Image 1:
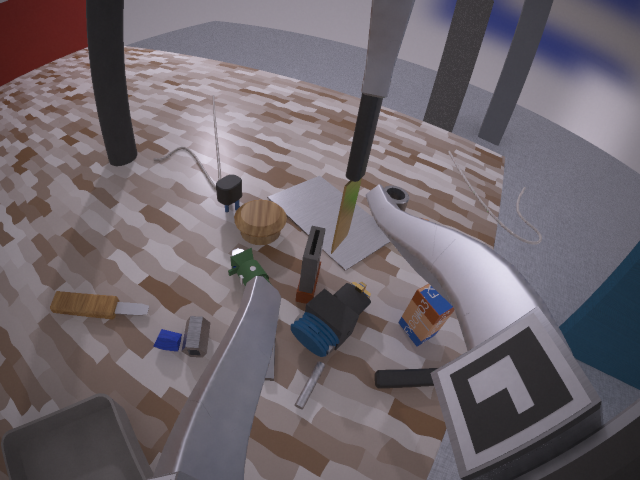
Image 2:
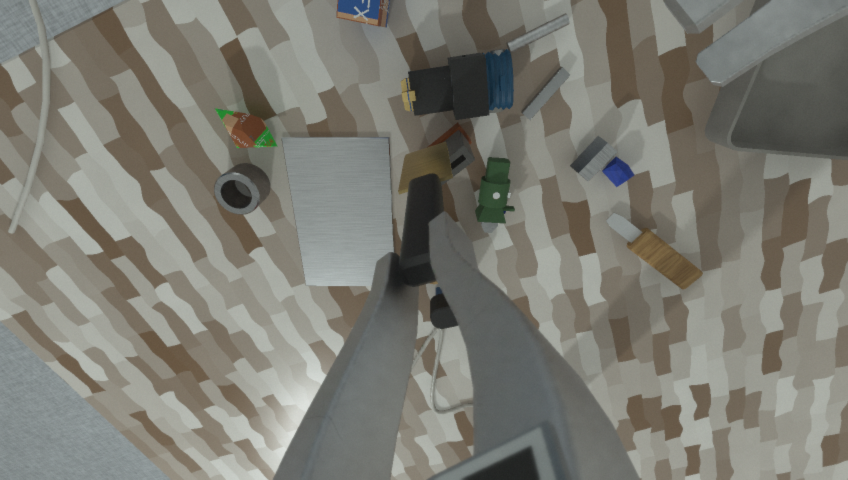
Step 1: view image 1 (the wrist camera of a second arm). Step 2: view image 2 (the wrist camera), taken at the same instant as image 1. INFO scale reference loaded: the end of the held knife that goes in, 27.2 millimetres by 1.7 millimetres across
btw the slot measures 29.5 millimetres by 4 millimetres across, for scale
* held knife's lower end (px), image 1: (339, 244)
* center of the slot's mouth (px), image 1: (314, 241)
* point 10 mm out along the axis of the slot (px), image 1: (316, 233)
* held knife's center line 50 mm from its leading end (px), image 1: (350, 197)
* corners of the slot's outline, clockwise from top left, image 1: (315, 229), (320, 230), (313, 255), (308, 254)
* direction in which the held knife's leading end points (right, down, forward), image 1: [-0.12, 0.69, 0.71]
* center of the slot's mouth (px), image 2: (446, 170)
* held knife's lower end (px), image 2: (425, 148)
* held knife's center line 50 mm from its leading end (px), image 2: (425, 173)
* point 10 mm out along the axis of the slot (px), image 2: (447, 175)
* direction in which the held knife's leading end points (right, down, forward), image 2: [0.01, -0.46, 0.89]
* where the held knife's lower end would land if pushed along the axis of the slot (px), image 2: (425, 147)
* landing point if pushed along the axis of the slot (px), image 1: (338, 246)
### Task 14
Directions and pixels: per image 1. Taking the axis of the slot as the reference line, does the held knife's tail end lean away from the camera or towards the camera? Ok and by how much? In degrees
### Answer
0°
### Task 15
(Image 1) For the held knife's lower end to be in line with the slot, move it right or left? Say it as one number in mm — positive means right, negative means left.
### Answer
-20.3
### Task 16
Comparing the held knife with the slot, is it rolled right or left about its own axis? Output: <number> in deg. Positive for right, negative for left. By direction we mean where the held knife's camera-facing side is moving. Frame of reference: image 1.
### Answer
-22
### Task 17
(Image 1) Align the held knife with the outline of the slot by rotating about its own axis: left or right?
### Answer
right
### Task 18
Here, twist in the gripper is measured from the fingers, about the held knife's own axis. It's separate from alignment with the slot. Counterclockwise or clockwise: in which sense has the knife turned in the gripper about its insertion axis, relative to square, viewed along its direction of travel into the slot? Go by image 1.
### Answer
Clockwise
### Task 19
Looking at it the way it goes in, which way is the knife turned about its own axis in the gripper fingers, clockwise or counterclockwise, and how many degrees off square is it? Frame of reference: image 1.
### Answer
22° clockwise
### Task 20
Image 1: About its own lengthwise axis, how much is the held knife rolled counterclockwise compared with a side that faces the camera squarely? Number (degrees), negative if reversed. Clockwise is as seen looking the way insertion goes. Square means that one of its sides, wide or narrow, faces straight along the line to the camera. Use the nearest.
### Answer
-20
